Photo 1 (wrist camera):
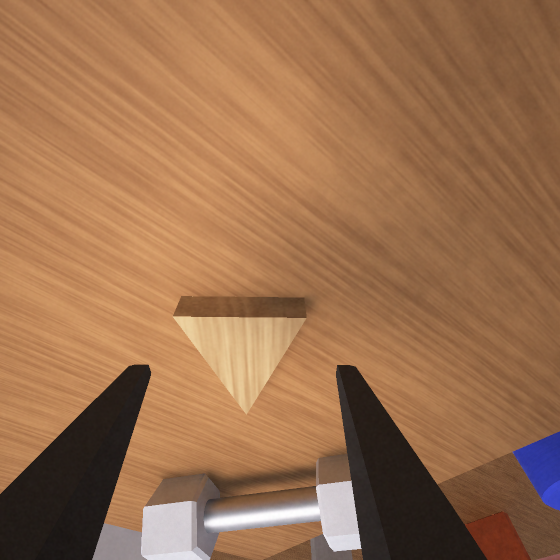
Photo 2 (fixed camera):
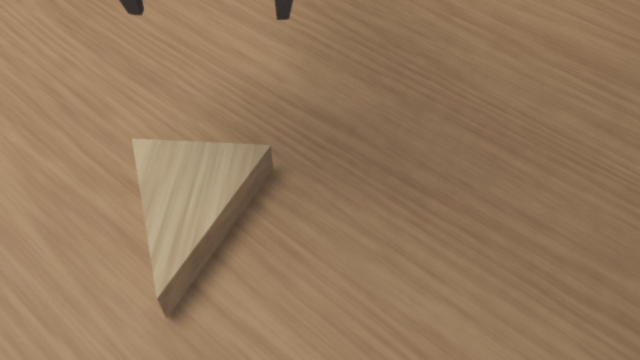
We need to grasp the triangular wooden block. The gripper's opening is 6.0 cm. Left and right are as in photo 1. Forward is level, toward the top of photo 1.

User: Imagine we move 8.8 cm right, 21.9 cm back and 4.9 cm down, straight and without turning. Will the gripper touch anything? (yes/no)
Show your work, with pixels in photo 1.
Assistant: Path of the gripper's tip: (243, 368) to (369, 495)
Height above the table: 7.2 cm to 2.3 cm
After 20.5 cm, a finger hits the dumbbell at (322, 491).
Answer: yes
